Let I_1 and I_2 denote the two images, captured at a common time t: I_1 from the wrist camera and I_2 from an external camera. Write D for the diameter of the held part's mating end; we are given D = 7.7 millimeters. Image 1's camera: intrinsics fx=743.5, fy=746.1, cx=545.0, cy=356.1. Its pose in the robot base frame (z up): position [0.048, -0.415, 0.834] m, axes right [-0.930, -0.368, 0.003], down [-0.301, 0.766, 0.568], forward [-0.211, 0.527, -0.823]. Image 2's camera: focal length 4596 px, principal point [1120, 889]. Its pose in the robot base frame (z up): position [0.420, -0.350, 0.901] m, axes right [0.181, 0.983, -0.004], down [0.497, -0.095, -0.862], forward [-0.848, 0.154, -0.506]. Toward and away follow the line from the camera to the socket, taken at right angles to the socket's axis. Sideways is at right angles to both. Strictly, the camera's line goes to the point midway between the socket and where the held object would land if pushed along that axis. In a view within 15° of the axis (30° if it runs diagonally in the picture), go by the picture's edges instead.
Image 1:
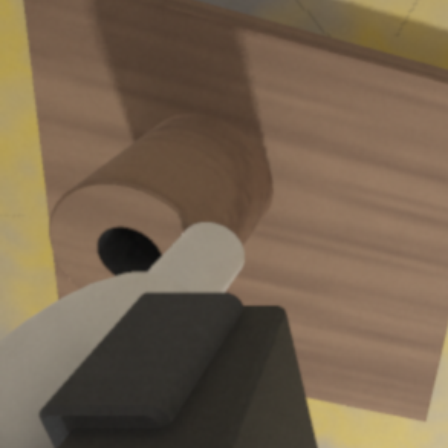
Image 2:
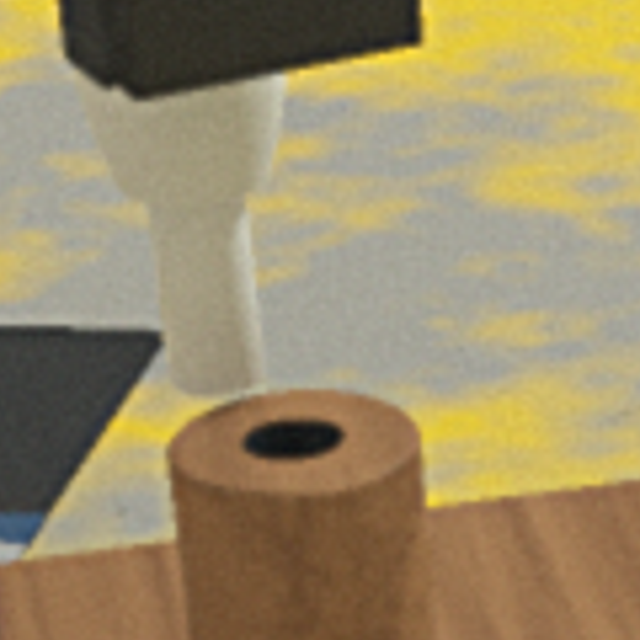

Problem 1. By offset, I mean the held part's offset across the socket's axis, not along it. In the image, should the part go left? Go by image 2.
No
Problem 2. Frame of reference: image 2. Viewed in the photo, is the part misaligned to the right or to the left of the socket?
Left
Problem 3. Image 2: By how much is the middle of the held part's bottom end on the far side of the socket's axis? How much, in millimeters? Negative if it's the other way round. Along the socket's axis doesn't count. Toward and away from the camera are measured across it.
10.3
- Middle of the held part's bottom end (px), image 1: [214, 249]
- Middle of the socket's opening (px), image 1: [130, 256]
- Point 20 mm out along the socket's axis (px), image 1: [44, 343]
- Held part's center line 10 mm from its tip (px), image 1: [182, 288]
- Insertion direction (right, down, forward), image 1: [0.00, -0.57, 0.82]
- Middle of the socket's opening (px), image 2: [293, 439]
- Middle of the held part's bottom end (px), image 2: [217, 378]
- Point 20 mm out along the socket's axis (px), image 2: [268, 202]
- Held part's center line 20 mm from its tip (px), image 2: [189, 144]
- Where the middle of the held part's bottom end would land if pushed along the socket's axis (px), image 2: [219, 392]
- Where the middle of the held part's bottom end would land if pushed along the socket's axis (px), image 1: [218, 245]
